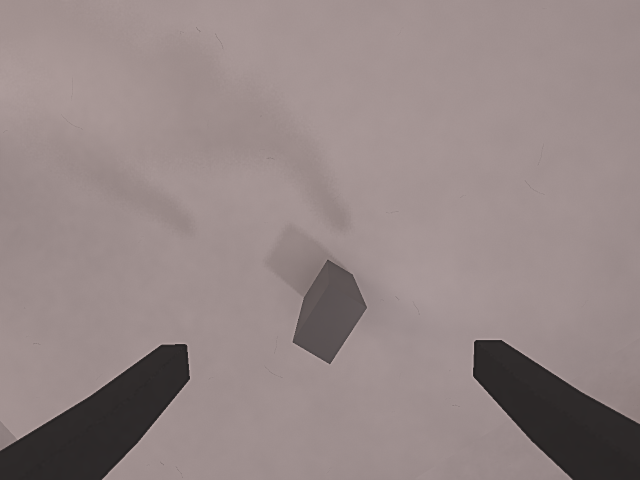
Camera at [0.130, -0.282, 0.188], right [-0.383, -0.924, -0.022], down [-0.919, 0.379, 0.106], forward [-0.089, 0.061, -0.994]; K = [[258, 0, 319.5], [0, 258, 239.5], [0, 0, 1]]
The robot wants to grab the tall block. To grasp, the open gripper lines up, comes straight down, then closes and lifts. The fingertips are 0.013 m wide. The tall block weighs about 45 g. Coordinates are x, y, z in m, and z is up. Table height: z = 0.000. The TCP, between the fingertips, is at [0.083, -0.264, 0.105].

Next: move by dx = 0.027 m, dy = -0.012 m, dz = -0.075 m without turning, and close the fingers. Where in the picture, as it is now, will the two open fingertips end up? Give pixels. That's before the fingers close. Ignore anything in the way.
[250, 248] and [407, 245]

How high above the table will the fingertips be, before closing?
0.029 m

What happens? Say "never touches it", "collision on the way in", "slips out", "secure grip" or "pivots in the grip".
never touches it
